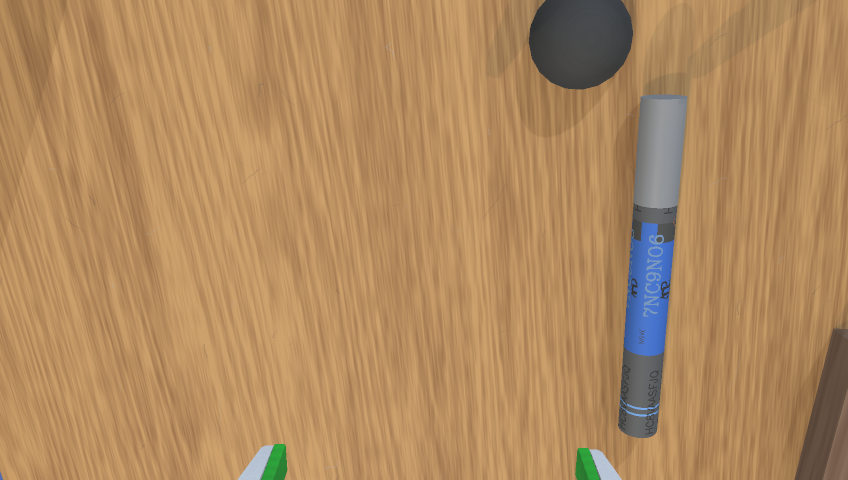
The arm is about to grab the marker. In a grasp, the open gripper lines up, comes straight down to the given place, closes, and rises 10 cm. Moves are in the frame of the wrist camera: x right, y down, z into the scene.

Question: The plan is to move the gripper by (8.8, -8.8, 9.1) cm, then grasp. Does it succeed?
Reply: No

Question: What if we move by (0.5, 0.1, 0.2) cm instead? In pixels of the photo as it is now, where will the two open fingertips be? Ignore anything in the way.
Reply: (314, 458) and (599, 462)

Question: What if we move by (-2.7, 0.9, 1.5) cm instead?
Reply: (181, 475) and (441, 478)

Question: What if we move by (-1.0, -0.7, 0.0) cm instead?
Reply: (238, 423) and (527, 427)

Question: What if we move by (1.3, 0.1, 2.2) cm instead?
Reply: (358, 430) and (608, 433)

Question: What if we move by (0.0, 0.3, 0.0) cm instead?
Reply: (287, 469) and (575, 473)
